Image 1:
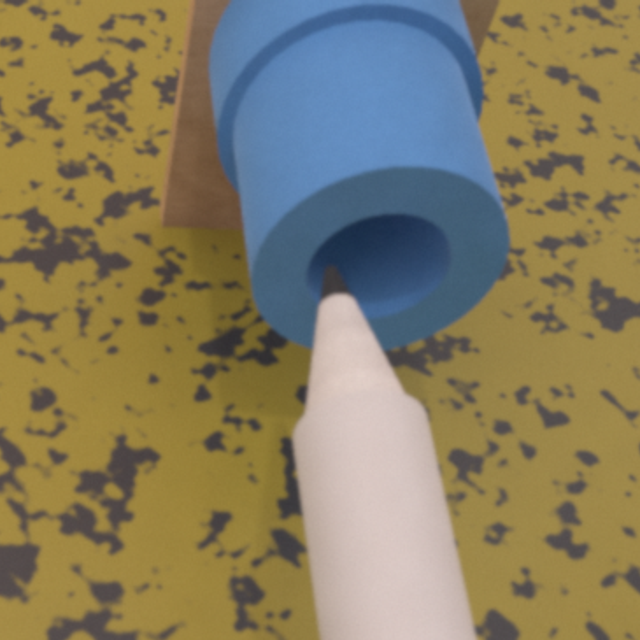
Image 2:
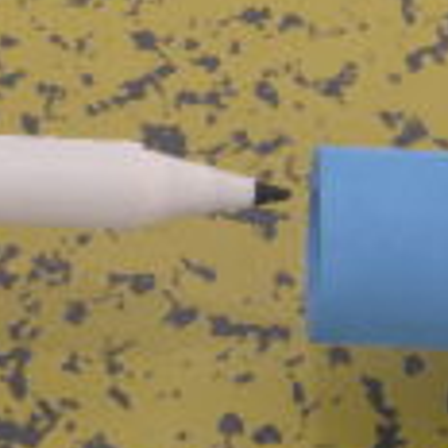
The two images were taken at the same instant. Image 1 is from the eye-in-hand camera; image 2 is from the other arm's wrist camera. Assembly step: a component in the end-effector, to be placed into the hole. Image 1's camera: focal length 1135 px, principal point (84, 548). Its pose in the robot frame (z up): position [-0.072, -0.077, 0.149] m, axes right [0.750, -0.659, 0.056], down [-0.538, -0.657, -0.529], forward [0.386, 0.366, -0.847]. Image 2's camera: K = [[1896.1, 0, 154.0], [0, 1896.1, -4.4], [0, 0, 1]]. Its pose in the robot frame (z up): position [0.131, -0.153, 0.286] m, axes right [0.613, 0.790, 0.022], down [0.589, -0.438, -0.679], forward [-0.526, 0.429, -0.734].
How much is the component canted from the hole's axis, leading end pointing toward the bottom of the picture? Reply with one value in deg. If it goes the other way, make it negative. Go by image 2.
0
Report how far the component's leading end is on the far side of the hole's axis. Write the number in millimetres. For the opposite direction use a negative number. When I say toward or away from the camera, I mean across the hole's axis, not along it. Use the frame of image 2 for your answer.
+2
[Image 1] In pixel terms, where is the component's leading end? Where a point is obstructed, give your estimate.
(330, 269)
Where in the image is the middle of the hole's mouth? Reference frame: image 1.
(378, 268)
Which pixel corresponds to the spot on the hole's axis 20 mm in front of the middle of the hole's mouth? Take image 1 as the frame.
(406, 406)
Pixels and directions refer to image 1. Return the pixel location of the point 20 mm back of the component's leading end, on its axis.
(356, 412)
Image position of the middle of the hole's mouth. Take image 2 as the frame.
(312, 243)
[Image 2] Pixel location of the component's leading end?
(291, 194)
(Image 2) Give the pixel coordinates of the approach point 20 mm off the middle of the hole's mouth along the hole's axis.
(176, 236)
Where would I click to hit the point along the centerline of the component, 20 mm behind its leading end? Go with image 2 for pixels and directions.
(156, 187)
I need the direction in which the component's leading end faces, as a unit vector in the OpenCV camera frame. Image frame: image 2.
[1.00, 0.05, -0.02]
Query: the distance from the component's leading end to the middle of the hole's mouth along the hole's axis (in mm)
3 mm
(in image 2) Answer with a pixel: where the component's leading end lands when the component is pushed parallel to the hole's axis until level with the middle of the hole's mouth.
(313, 195)
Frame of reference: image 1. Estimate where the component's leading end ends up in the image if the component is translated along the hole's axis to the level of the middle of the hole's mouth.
(326, 248)
